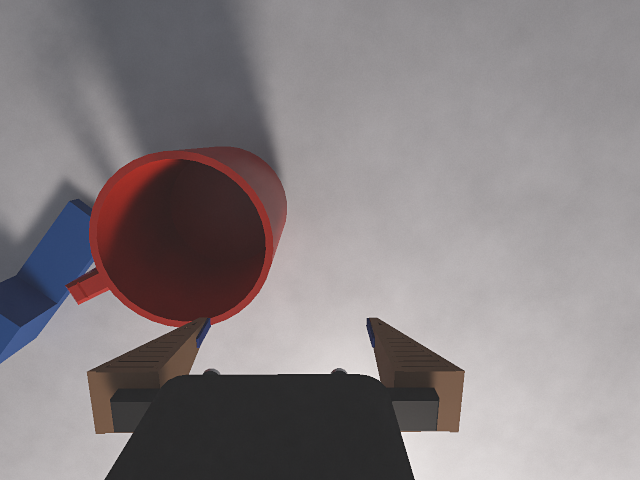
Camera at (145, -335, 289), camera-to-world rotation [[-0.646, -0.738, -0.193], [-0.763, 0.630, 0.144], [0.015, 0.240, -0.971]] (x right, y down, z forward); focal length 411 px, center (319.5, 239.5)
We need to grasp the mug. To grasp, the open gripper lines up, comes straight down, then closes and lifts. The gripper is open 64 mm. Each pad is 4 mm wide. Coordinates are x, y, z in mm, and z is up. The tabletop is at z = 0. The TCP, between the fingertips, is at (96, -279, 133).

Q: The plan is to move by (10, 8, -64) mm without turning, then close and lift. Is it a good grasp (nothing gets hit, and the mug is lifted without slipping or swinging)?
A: Yes

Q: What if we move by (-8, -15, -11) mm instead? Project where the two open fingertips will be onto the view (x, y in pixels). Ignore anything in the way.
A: (253, 303) and (400, 303)

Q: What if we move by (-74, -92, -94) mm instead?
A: (433, 252) and (533, 252)
